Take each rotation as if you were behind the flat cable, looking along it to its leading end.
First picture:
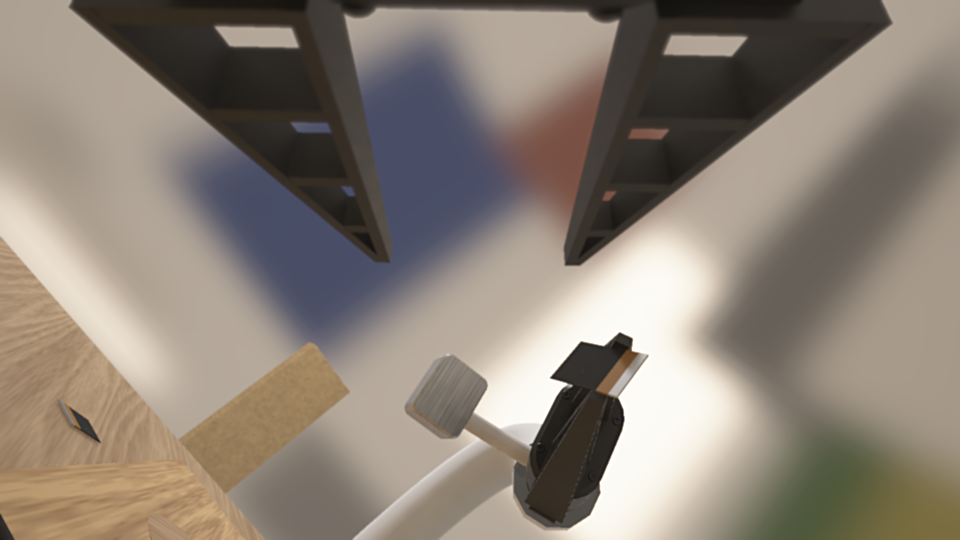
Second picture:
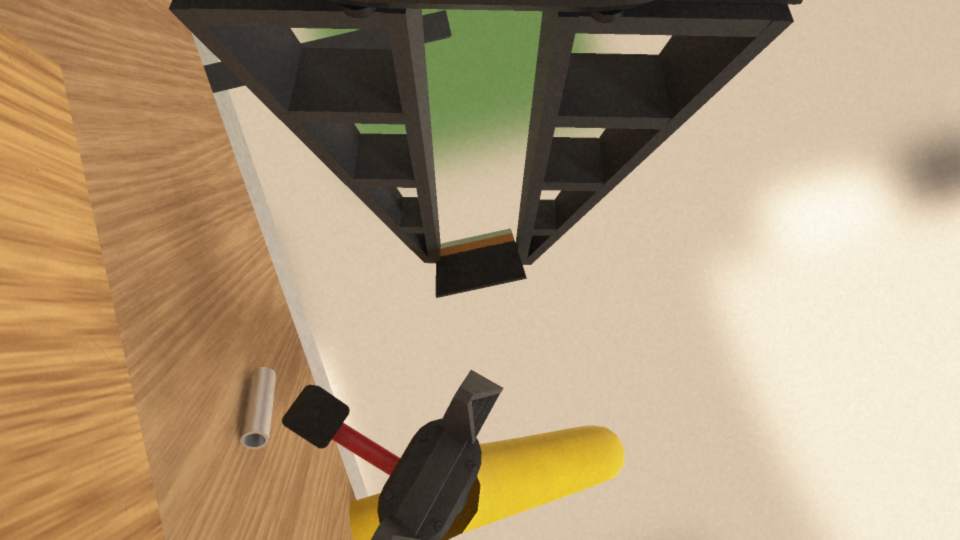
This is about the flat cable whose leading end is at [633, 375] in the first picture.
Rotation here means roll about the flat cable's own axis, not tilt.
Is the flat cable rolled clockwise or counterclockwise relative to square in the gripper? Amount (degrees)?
13 deg counterclockwise
